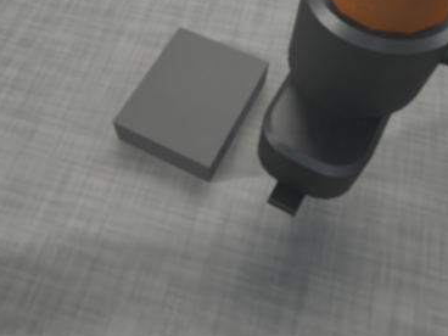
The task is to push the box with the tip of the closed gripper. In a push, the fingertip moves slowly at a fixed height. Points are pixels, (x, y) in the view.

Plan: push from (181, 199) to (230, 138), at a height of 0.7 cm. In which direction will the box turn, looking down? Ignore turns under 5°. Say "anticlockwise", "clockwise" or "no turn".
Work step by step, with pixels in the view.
In the view, it goes mostly up.
The center of mass is at (193, 100).
The push's line passes right of the center of mass.
Pushing up, right of the center of mass, turns it counterclockwise.
Answer: anticlockwise
